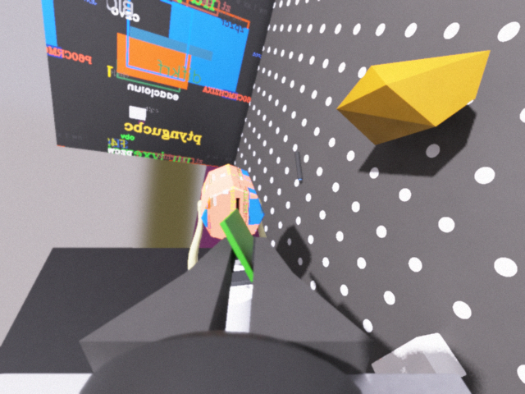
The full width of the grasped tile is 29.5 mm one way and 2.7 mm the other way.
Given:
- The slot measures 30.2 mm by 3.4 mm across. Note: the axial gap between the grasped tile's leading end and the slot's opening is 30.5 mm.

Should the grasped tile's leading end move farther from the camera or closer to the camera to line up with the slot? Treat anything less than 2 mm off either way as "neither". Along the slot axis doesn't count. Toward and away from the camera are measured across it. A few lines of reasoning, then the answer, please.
Tip at (245, 226), slot at (237, 213)
Gap along the axis ≈ 30.5 mm
Pushed straight in, it lands at (240, 207)
Its miss has a component of 5.4 px closer to the camera
Scale that way ≈ 1.01 px/mm
Offset = 5.4 / 1.01 = 5.3 mm
So: farther
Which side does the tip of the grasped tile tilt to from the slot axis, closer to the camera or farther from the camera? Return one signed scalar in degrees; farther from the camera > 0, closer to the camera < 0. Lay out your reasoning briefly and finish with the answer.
Tip at (245, 226)
50 mm back along its center line: (241, 238)
If it were straight, that would be at (256, 271)
The difference has a component of 30.1 px closer to the camera
At about 1.38 px/mm, that's 30.1 / 1.38 = 21.8 mm
Its back end leans asin(21.8 / 50) = 26° that way, so its tip points farther from the camera
So: 26
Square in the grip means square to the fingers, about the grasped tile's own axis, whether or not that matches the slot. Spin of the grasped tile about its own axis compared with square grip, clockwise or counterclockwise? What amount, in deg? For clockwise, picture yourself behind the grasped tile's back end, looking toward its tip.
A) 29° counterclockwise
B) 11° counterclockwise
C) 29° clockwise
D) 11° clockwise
A
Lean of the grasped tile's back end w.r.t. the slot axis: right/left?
left
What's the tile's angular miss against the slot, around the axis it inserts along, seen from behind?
29 degrees counterclockwise
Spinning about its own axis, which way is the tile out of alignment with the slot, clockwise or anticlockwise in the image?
It's out anticlockwise.
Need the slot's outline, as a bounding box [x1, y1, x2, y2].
[235, 197, 240, 228]
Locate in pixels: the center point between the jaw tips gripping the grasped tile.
(245, 241)
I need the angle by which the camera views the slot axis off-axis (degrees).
30
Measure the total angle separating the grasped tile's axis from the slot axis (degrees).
26
